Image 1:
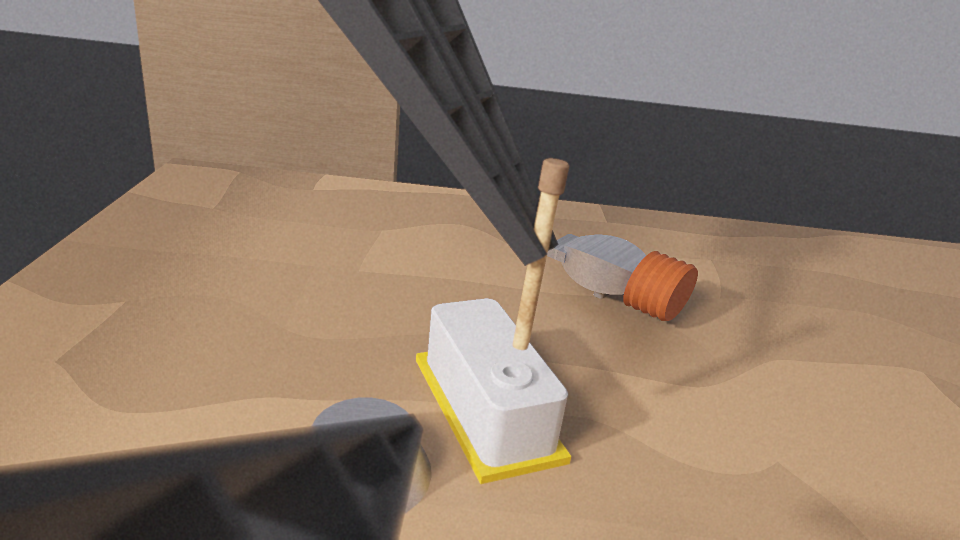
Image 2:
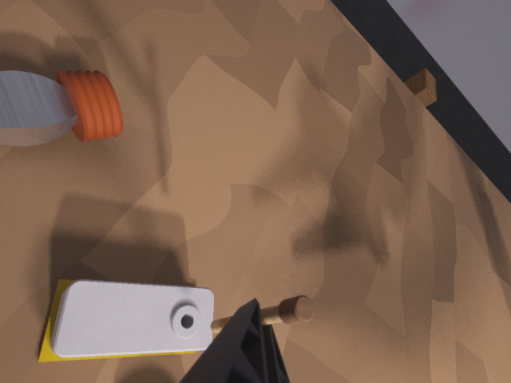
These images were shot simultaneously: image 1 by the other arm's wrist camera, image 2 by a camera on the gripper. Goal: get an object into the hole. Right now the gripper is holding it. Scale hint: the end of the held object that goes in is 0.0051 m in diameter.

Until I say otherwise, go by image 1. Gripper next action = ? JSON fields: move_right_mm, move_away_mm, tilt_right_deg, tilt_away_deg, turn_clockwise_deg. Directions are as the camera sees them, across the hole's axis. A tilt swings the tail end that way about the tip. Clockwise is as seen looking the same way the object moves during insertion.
{"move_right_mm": -1.3, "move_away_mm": 7.1, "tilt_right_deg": -2, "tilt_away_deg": -4, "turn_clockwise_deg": 0}
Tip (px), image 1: (520, 346)
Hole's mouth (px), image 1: (511, 371)
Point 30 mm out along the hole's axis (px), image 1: (524, 295)
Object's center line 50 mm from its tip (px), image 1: (549, 196)
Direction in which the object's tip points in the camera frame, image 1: [-0.14, 0.90, 0.40]
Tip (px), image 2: (215, 326)
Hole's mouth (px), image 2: (187, 321)
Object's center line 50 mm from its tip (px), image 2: (284, 312)
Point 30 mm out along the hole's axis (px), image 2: (217, 319)
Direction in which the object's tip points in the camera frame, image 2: [-0.52, 0.42, 0.74]
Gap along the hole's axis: 16 mm
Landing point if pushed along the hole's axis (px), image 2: (200, 326)
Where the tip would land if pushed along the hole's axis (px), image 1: (514, 385)
